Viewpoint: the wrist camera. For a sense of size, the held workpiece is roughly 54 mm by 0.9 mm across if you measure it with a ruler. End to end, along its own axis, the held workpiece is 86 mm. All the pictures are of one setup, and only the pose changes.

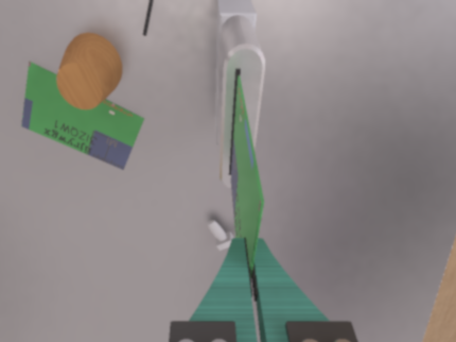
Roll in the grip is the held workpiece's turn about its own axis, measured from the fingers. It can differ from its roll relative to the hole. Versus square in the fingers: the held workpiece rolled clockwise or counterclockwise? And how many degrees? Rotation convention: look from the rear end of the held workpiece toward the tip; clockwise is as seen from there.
0.0°
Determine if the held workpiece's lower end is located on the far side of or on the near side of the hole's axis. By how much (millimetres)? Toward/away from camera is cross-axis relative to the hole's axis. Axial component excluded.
0.0 mm
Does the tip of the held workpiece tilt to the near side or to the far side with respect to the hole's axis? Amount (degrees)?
0.0°

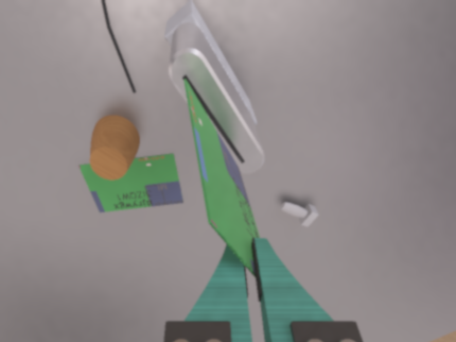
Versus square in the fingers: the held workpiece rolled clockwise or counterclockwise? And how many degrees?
Counterclockwise, 29.8°
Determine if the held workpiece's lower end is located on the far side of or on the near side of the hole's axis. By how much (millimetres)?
Near side, 3.2 mm
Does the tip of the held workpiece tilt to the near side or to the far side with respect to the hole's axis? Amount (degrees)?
Near side, 5.2°

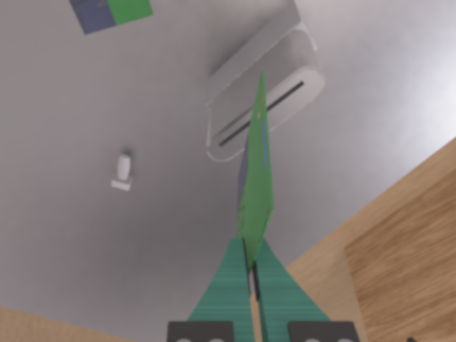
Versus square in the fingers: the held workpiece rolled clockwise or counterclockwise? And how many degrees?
Clockwise, 6.0°
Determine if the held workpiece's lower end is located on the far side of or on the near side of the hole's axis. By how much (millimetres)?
Near side, 7.2 mm
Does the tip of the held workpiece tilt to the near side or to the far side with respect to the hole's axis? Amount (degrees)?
Far side, 1.4°
